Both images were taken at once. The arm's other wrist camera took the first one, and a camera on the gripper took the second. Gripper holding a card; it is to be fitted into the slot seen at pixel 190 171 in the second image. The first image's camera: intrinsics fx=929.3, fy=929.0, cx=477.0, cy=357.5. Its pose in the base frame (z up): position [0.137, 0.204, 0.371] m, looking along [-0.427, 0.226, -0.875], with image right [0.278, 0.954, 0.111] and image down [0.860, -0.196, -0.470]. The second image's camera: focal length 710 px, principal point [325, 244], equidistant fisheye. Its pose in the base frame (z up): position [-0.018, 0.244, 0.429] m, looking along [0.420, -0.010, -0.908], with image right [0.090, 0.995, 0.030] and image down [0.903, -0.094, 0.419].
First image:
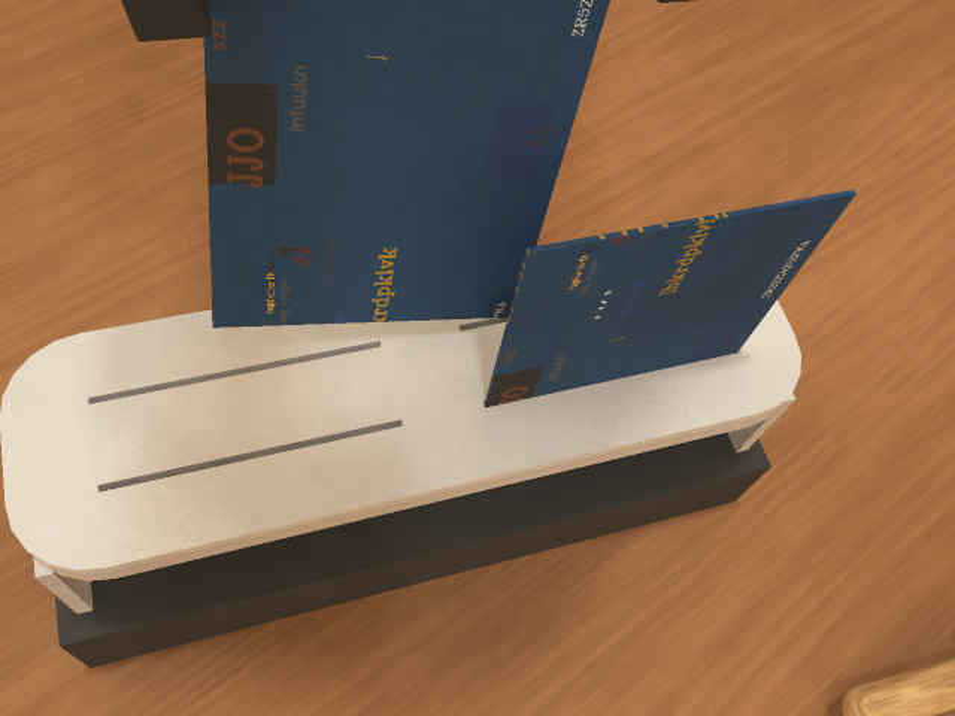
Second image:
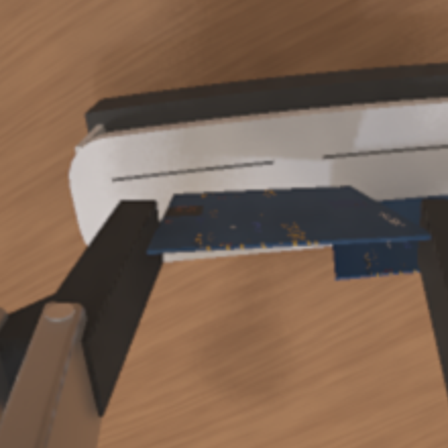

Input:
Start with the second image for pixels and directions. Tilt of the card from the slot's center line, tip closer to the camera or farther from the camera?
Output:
Farther
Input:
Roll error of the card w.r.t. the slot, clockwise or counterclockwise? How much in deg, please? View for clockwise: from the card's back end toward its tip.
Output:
5° clockwise
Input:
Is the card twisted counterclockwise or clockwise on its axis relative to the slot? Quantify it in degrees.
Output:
5° clockwise
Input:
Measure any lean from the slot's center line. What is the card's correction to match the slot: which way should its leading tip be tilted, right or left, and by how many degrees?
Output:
Right, 2 degrees
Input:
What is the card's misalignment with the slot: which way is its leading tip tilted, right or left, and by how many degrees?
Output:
Left, 2 degrees
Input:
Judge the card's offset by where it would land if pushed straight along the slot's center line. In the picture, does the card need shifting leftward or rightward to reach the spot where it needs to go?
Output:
It needs shifting leftward.
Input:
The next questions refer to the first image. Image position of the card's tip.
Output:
[370, 321]
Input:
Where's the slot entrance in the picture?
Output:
[239, 371]
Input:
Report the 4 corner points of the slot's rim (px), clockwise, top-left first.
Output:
[93, 396], [375, 341], [377, 347], [94, 403]
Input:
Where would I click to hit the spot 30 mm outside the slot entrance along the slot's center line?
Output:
[218, 285]
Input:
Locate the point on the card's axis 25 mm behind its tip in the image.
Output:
[386, 210]
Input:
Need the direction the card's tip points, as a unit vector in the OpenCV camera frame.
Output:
[-0.18, 0.67, 0.72]
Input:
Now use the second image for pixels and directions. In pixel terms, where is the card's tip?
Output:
[262, 190]
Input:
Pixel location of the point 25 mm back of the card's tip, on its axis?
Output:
[268, 201]
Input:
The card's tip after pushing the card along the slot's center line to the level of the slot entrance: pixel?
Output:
[265, 173]
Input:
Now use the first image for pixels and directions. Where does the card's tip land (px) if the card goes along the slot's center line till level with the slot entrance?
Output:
[369, 362]
